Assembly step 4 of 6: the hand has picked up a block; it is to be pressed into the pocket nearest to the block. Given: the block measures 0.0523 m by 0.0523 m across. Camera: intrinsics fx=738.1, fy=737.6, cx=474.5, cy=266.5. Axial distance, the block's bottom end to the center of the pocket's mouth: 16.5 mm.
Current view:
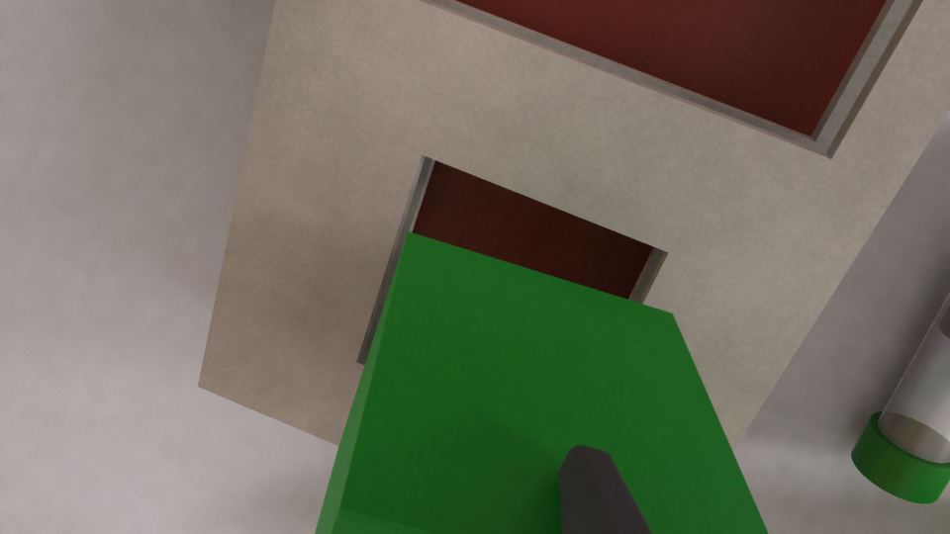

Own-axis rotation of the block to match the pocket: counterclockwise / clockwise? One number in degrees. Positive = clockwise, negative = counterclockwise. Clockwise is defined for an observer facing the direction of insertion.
0
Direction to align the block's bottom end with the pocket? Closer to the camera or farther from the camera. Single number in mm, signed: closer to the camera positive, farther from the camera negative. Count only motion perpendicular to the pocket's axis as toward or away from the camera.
+6.4
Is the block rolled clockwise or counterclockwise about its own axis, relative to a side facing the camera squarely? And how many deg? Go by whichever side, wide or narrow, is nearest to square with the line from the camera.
20° clockwise
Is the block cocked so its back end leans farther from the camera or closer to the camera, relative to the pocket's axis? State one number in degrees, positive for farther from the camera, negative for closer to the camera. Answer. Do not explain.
+1
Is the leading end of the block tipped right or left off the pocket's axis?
left
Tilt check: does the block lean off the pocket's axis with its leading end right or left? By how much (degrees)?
11° left
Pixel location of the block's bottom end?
(496, 381)
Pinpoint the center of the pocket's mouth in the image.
(499, 311)
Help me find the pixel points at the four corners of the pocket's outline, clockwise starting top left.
(421, 154), (668, 252), (568, 450), (356, 362)
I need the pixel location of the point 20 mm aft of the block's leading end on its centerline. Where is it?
(497, 447)
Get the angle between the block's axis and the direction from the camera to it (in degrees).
36
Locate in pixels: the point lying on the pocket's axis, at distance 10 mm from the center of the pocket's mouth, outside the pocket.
(491, 332)
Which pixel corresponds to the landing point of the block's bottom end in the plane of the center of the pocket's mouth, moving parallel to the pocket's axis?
(510, 342)
